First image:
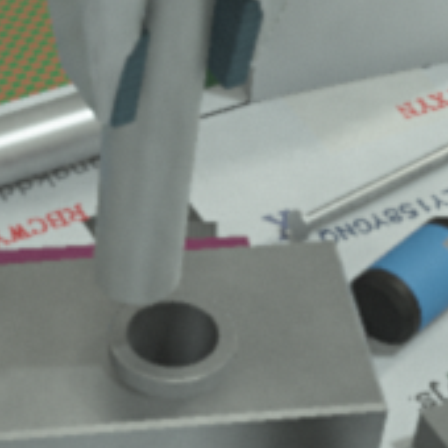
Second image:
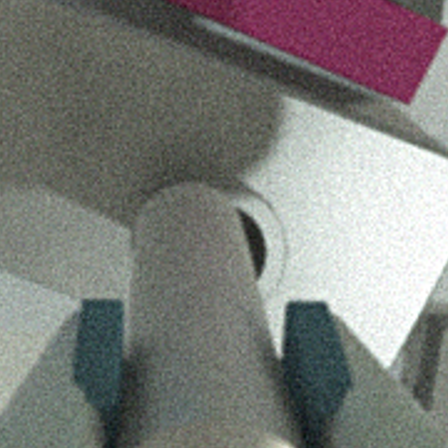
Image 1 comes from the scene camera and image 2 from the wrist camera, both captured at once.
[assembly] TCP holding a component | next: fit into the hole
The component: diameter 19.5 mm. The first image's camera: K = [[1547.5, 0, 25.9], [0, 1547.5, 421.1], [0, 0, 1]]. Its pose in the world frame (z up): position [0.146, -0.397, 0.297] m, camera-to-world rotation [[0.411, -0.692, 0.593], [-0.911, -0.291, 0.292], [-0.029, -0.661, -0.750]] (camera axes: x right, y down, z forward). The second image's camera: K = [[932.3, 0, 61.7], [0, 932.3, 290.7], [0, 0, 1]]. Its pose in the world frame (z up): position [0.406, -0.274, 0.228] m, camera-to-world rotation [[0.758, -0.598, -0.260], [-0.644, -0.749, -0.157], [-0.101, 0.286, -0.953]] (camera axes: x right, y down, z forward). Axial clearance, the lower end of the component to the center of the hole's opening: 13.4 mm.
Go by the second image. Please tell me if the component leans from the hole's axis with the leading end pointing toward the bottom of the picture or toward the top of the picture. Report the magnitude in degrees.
4.4° up
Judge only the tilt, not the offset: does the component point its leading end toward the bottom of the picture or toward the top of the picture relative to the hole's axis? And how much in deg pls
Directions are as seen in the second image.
4.4° up
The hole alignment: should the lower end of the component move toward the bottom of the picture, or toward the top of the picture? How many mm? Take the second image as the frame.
7.7 mm down
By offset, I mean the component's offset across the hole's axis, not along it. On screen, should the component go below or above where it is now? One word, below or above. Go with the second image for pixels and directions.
below
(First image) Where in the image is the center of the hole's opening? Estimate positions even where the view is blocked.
[172, 333]
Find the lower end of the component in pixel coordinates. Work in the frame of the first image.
[135, 278]
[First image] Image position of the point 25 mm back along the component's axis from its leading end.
[143, 197]
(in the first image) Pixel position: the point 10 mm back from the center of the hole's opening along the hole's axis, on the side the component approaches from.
[174, 302]
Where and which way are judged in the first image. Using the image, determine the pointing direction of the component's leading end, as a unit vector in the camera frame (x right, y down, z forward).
[-0.01, 0.61, 0.79]
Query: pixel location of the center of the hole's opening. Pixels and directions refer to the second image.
[213, 254]
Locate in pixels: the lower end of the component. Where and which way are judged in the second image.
[187, 231]
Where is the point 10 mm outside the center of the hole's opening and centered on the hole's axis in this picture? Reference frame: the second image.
[215, 267]
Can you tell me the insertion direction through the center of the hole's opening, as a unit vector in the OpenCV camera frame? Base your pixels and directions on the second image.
[0.10, -0.29, 0.95]
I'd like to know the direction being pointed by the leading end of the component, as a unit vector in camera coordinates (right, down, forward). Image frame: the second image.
[0.10, -0.36, 0.93]
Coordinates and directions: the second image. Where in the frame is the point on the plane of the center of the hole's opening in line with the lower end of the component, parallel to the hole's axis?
[186, 216]
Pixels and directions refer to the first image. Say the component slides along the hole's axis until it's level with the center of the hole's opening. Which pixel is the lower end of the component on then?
[134, 320]
